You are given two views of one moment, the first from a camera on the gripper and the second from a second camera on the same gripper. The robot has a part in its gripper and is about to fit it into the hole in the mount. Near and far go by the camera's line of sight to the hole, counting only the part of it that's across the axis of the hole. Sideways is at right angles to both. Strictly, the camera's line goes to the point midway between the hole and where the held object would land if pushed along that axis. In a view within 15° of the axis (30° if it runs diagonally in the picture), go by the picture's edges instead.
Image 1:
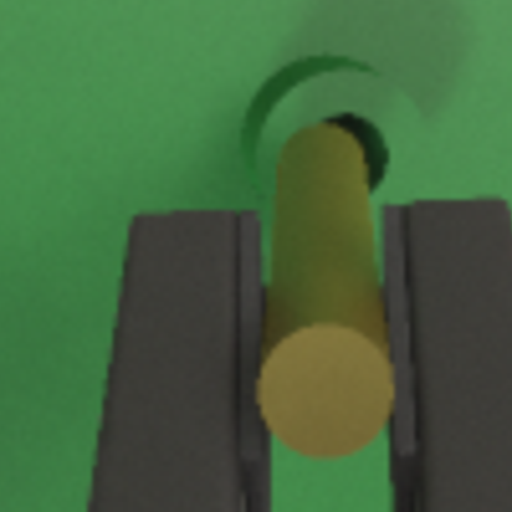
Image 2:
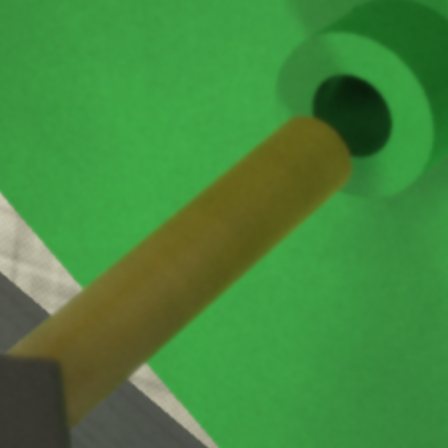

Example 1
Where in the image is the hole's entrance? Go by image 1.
(344, 158)
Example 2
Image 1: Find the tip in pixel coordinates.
(321, 167)
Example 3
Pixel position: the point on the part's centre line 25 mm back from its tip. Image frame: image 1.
(322, 243)
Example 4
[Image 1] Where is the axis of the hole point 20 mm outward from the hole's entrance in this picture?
(397, 209)
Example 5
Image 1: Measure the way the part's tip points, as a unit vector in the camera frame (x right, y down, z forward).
[-0.02, -0.02, 1.00]
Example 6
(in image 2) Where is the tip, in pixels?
(314, 153)
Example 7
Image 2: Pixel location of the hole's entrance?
(351, 115)
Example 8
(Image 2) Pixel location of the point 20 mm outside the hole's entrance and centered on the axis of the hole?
(212, 215)
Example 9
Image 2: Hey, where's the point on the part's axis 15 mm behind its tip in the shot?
(198, 253)
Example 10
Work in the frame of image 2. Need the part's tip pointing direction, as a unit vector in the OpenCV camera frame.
[0.67, -0.43, 0.61]
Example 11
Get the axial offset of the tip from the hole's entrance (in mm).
3.6
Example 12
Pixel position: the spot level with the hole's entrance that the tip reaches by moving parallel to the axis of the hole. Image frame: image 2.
(337, 137)
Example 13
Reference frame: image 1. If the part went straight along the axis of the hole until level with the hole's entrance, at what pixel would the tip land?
(313, 159)
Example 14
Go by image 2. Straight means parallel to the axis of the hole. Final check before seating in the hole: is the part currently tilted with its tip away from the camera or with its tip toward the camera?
It is tilted with its tip 9° toward the camera.
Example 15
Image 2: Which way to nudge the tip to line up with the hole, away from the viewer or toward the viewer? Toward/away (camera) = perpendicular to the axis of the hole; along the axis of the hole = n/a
Toward
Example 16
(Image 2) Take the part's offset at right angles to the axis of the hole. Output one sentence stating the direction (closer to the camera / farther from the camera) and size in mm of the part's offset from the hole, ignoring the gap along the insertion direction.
The part is 2.3 mm farther from the camera.
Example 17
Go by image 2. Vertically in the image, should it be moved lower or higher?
Higher
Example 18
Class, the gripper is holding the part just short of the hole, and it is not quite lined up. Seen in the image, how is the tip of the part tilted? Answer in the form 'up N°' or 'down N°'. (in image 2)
up 3°
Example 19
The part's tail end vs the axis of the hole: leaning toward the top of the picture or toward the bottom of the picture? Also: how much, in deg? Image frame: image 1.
1° down
